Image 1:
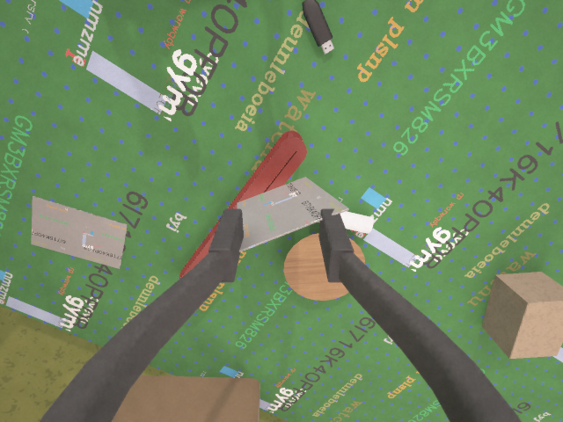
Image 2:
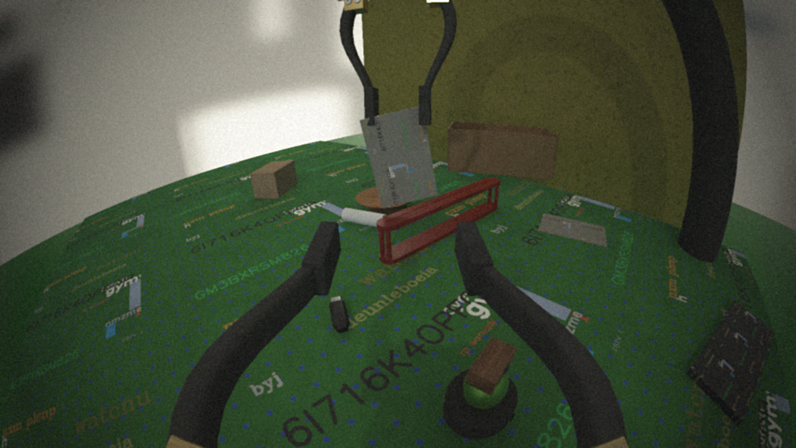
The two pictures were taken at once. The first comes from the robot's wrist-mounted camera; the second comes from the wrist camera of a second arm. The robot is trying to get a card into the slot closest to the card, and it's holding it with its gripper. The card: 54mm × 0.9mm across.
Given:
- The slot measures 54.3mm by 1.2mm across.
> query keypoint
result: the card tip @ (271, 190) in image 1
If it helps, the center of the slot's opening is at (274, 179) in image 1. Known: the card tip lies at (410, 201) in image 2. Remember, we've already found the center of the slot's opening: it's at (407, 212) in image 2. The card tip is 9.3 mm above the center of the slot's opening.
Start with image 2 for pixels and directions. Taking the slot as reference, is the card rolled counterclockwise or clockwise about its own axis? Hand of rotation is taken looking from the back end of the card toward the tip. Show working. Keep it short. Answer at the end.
Across its tip, its midline runs from (383, 208) to (436, 195)
Matched to the slot, that would run from (389, 214) to (428, 190)
So it's rolled about 34° clockwise
Answer: Clockwise
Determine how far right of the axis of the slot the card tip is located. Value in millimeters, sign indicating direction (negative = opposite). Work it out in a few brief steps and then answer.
Tip at (410, 201), slot at (407, 212)
Gap along the axis ≈ 9.3 mm
Pushed straight in, it lands at (410, 210)
Its miss has a component of 2.9 px right
Scale that way ≈ 1.05 px/mm
Offset = 2.9 / 1.05 = 2.8 mm
Answer: +2.8
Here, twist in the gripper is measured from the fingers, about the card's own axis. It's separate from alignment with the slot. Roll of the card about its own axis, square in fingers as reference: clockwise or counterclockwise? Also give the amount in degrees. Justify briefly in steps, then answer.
Across its tip, its midline runs from (383, 208) to (436, 195)
Square in the fingers, that would run from (384, 203) to (436, 199)
So it's rolled about 20° counterclockwise
Answer: 20° counterclockwise
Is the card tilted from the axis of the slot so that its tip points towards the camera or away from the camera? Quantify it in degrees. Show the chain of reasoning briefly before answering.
If it were straight, the card would be seen about 68° from end-on
It's seen about 63° from end-on
Its back end leans 68 - 63 = 5° towards the camera, so its tip points away from the camera
Answer: 5° away
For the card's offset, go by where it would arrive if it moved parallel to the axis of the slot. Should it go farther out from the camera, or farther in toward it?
Farther in toward the camera, 4.9 mm.
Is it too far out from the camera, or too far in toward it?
Too far out from the camera, 4.9 mm.
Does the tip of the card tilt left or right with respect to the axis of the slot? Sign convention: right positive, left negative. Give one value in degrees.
+9
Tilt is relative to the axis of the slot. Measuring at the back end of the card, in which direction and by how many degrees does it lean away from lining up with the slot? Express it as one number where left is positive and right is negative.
+9°
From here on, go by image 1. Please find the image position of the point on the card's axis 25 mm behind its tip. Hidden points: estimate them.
(276, 198)
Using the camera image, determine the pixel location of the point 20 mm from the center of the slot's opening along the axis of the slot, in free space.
(273, 188)
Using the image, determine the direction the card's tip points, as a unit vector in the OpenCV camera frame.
[-0.15, -0.28, 0.95]
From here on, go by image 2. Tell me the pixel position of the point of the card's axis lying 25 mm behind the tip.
(405, 177)
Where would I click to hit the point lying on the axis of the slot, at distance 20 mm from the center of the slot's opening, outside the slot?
(406, 193)
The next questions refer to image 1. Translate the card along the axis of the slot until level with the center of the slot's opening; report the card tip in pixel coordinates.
(271, 186)
